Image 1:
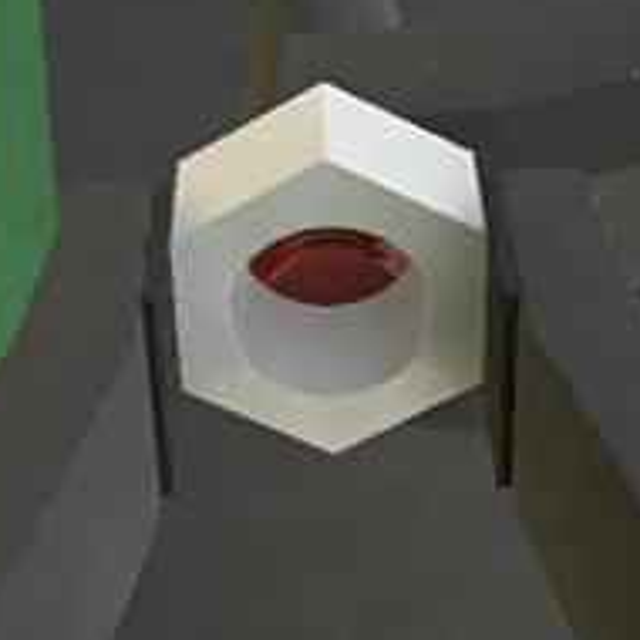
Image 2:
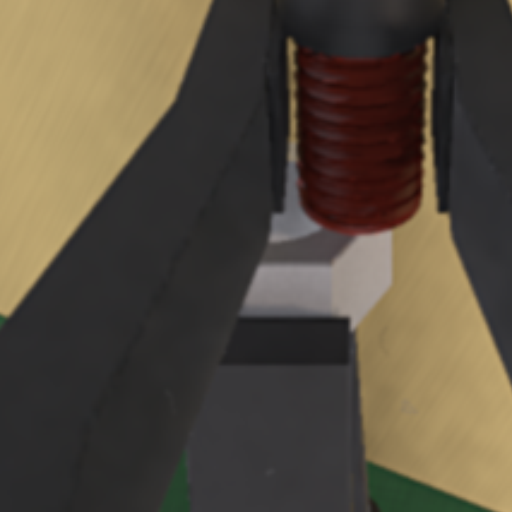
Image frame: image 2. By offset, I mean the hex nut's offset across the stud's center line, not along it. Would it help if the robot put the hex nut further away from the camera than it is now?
No

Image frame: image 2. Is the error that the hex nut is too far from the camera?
Yes

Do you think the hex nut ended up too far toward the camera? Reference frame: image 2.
No

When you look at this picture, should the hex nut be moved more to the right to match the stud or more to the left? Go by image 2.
right

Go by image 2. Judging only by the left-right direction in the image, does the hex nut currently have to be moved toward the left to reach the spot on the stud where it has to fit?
No

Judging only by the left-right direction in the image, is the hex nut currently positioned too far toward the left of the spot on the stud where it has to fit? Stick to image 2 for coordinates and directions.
Yes
